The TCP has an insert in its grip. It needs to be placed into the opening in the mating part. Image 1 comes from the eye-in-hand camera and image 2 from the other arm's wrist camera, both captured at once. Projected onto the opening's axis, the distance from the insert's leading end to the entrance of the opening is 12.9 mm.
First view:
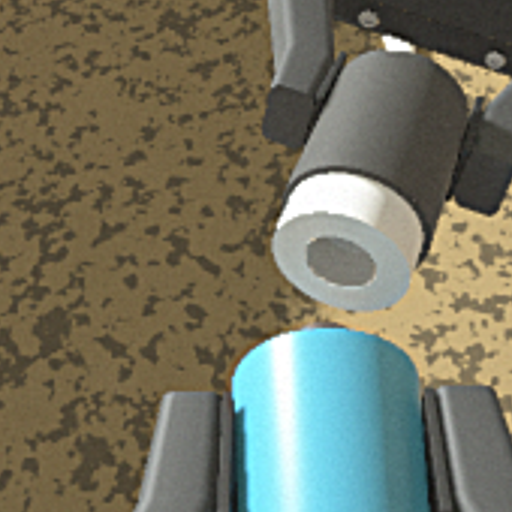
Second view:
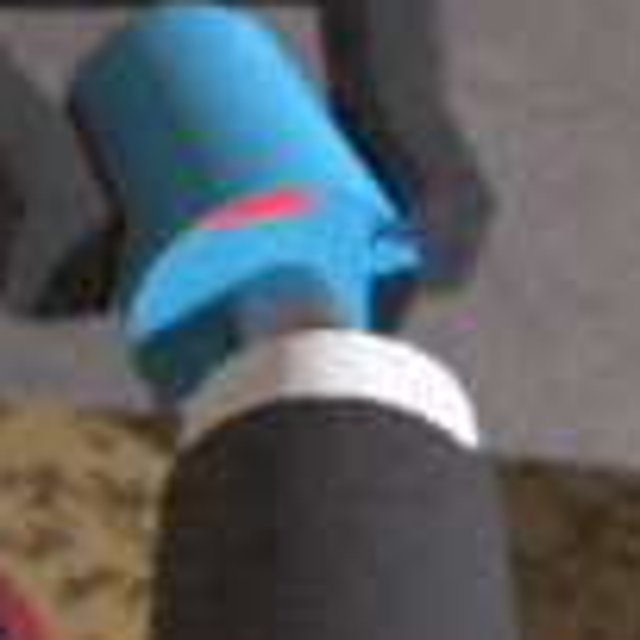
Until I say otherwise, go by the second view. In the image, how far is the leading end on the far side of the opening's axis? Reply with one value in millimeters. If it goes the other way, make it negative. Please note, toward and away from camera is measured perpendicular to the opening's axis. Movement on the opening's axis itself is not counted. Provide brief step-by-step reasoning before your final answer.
The second view: leading end at (304, 364), opening at (327, 441)
The first view: leading end at (323, 340), opening at (339, 263)
Let g be the gap along the axis, d the offset away from the second view's camera, and s the offset to the right in the second view
s ≈ -1.9 mm
In the second view it looks 6.5 mm out along the axis: 0.68 g - 0.73 d - 0.01 s = 6.5
In the first view it looks 11.9 mm out along the axis: 0.78 g + 0.63 d + 0.02 s = 11.9
Solving: g = 12.8 mm, d = 3.1 mm
Answer: +3.1
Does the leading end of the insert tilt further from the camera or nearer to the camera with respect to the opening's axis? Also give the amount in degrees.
4 deg further
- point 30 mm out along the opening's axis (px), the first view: (279, 421)
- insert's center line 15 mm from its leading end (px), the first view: (328, 428)
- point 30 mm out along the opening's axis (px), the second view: (323, 218)
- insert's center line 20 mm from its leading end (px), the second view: (233, 223)
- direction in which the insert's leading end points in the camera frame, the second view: [0.31, 0.56, -0.77]
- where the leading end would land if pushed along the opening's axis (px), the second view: (304, 469)
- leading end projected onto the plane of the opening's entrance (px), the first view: (346, 278)
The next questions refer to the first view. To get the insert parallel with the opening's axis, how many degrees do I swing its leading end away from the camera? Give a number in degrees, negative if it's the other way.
-4
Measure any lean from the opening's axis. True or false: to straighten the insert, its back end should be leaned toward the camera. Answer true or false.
false
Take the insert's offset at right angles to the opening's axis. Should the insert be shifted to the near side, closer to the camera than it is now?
Yes
